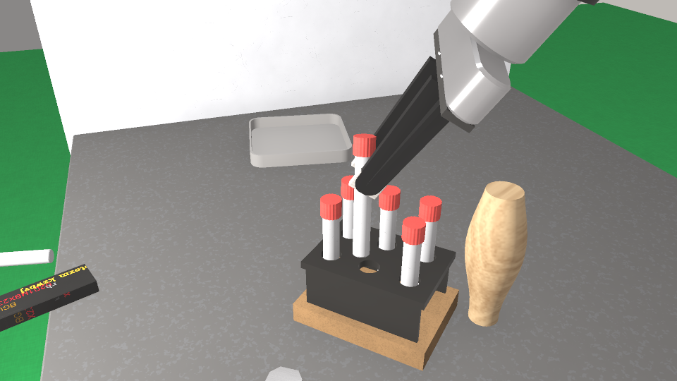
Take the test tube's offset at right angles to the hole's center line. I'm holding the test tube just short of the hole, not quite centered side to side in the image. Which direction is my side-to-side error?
Leftward.

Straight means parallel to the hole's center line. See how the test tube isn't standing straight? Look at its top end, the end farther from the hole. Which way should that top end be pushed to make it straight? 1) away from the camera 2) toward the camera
2

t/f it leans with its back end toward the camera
false
